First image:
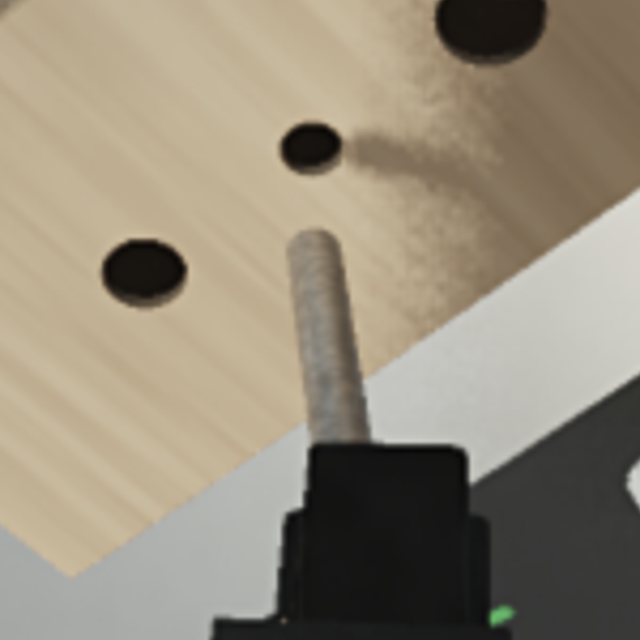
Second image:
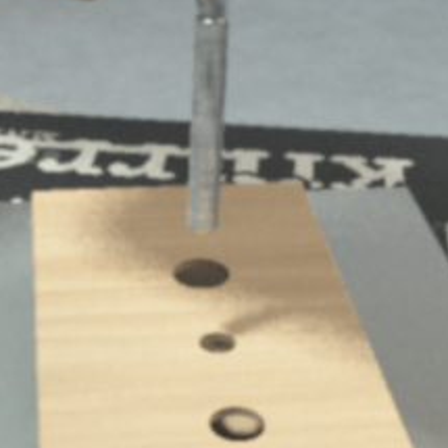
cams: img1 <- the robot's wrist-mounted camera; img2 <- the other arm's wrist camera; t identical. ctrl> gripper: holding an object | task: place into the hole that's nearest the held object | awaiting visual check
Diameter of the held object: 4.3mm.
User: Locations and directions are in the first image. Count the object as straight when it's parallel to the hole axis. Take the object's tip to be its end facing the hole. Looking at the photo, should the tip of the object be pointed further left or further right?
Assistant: It should be pointed further right.

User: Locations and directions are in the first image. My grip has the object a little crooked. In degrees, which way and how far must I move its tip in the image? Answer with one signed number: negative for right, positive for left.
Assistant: -3°

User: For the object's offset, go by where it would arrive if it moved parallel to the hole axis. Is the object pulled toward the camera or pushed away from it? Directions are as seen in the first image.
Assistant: pulled
